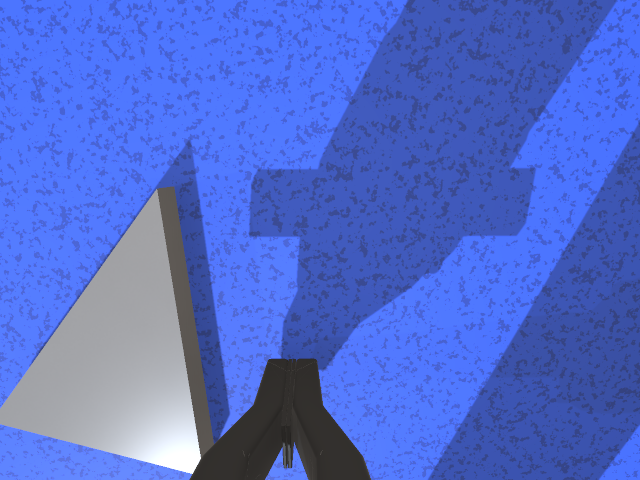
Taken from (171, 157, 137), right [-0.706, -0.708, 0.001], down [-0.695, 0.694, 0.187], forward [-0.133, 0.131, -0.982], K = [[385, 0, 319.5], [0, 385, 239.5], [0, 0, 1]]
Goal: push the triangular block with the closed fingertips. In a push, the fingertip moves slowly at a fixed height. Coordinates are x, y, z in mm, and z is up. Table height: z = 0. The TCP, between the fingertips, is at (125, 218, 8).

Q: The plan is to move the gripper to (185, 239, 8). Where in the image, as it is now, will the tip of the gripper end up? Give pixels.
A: (126, 307)

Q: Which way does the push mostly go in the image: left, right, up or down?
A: left

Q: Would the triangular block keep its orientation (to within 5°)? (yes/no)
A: no

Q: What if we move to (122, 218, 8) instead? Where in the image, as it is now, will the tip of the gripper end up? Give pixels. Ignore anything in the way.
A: (298, 383)
